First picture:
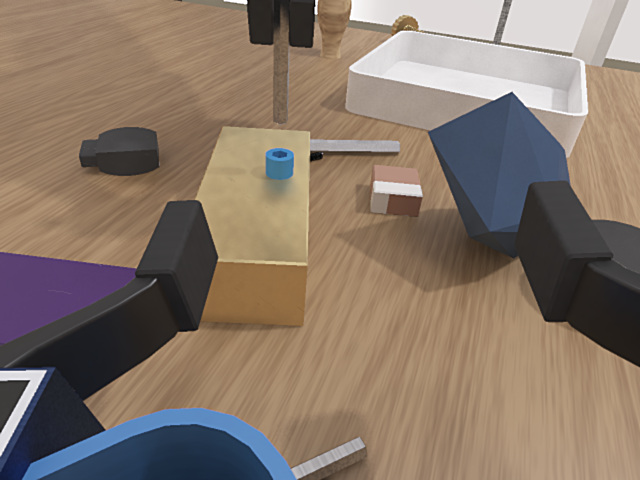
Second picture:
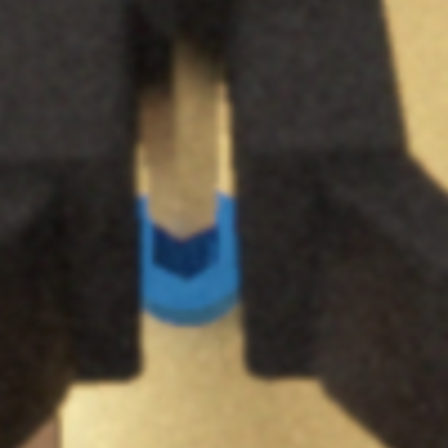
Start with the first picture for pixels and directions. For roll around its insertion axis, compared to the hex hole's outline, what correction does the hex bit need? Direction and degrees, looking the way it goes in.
Counterclockwise 7°
